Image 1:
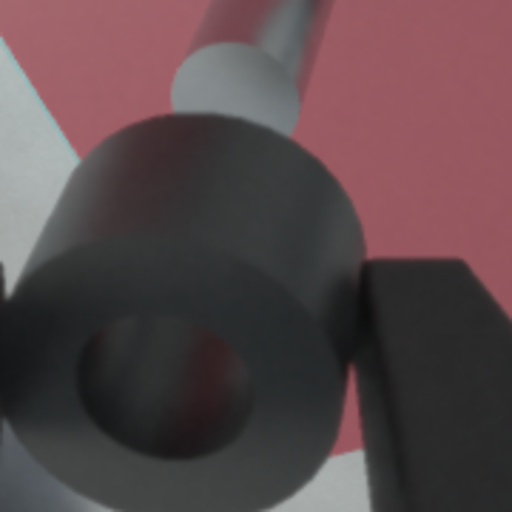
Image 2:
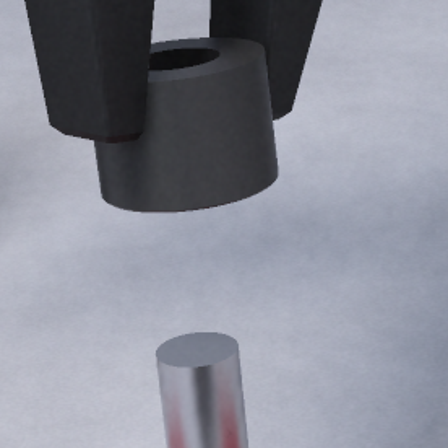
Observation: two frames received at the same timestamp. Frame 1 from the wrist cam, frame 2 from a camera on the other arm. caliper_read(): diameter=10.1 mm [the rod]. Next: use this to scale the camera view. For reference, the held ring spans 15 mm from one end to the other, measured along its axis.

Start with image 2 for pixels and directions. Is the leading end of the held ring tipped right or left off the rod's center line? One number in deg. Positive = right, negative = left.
1
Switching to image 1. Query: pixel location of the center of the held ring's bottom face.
(208, 253)
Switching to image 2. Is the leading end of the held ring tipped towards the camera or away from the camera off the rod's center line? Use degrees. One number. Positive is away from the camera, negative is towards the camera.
-3
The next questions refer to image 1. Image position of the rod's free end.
(234, 102)
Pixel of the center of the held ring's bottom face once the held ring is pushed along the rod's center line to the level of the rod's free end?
(261, 104)
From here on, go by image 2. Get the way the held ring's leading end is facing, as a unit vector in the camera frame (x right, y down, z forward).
[0.10, 0.95, 0.28]
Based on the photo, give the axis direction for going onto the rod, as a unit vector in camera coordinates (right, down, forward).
[0.07, 0.94, 0.33]
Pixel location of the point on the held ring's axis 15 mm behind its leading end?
(174, 62)
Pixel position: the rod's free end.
(196, 349)
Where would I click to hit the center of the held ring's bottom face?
(190, 185)
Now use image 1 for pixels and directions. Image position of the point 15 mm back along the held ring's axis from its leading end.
(164, 386)
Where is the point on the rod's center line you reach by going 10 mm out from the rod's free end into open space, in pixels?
(208, 169)
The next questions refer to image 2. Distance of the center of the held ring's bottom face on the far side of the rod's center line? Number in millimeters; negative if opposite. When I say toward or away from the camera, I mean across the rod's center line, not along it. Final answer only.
2
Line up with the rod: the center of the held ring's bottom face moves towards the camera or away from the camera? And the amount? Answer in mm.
towards, 2 mm
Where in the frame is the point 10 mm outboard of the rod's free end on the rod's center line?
(188, 273)
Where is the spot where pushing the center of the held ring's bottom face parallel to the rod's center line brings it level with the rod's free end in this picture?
(207, 342)
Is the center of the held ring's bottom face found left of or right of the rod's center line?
right
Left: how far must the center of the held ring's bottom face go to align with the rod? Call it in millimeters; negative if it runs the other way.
1
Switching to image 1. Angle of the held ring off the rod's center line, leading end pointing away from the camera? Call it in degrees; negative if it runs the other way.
3
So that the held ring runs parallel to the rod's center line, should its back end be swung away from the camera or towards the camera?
away
